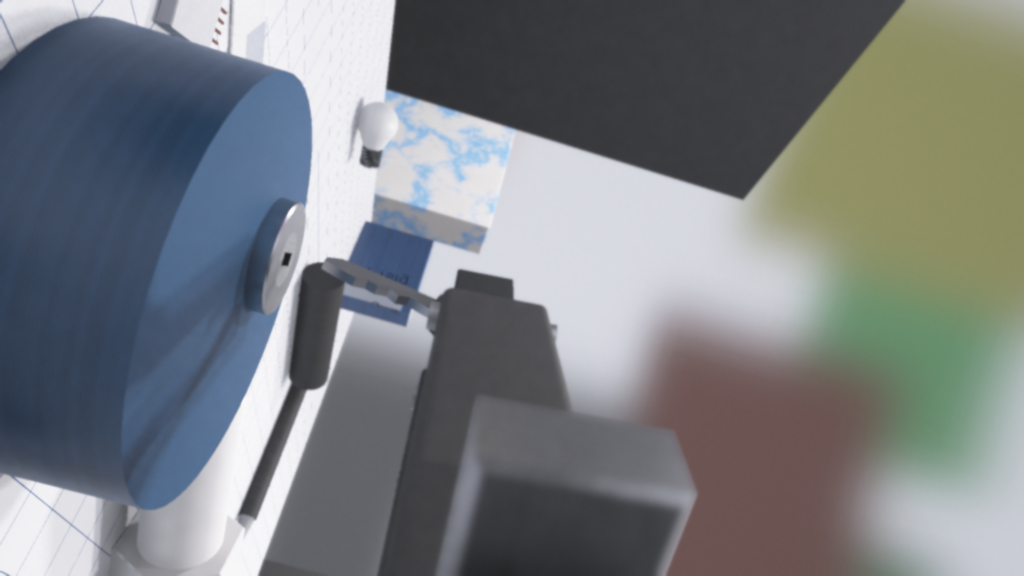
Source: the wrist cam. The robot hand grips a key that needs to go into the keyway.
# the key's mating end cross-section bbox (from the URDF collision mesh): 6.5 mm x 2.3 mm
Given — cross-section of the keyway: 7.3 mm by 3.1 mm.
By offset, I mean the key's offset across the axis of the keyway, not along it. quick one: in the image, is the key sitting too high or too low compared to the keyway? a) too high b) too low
a
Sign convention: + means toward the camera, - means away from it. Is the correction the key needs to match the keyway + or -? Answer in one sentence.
The correction is +.
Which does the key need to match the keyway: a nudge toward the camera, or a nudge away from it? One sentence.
It needs a nudge toward the camera.
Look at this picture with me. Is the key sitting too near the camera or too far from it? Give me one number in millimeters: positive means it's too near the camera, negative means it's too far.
-2 mm
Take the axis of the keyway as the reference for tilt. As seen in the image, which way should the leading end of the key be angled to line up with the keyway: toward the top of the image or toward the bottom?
bottom
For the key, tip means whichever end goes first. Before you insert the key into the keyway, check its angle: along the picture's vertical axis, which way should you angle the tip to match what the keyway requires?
Down
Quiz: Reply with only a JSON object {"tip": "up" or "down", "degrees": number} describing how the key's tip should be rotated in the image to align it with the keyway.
{"tip": "down", "degrees": 7}
